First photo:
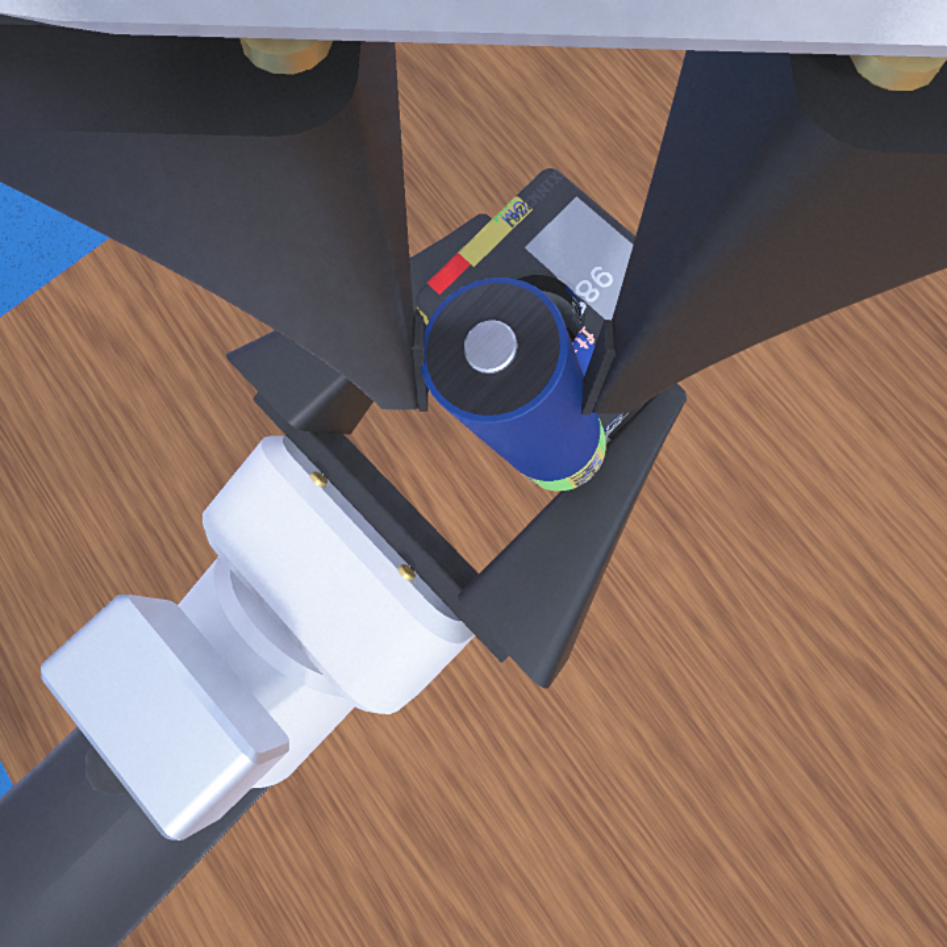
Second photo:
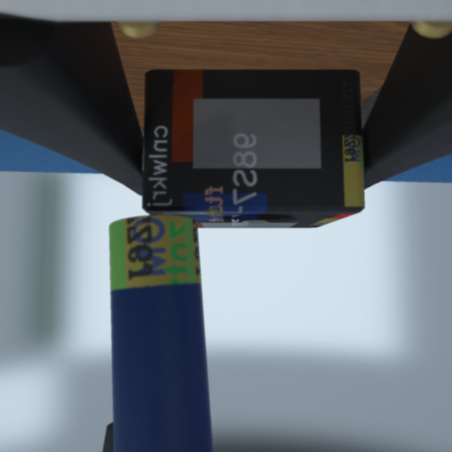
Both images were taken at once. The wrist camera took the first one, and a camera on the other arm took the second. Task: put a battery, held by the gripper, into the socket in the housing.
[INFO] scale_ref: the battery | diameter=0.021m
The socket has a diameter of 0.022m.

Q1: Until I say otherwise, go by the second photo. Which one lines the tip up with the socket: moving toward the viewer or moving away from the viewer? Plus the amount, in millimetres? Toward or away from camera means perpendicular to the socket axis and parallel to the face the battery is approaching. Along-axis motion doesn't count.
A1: 17.9 mm away
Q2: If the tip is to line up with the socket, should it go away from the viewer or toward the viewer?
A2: Away
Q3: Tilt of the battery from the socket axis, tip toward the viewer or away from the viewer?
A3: Away
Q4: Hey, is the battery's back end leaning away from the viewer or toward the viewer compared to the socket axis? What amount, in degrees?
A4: 6° toward
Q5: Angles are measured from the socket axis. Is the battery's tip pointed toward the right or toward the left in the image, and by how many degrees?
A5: Toward the left, 4°
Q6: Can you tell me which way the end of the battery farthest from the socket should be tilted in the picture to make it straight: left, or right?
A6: Left
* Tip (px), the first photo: (559, 445)
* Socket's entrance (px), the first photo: (535, 316)
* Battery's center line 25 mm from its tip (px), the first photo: (542, 421)
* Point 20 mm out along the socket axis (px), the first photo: (531, 281)
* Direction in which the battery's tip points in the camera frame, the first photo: [0.24, 0.16, 0.96]
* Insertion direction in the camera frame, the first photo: [0.12, 0.16, 0.98]
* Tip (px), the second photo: (154, 223)
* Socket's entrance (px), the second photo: (257, 219)
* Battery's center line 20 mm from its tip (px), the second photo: (158, 307)
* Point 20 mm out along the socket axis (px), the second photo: (258, 287)
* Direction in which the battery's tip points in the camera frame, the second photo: [-0.08, -0.98, 0.19]
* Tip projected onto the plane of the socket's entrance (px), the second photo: (154, 210)
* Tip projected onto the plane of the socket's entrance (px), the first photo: (559, 448)
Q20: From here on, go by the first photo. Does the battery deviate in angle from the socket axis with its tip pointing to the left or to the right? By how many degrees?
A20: 7° right
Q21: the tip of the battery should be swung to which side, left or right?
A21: left
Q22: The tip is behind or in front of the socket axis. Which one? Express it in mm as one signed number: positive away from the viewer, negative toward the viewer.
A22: -32.8
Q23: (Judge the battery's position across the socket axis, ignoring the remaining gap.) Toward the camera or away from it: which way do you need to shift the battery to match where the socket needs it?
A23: Away
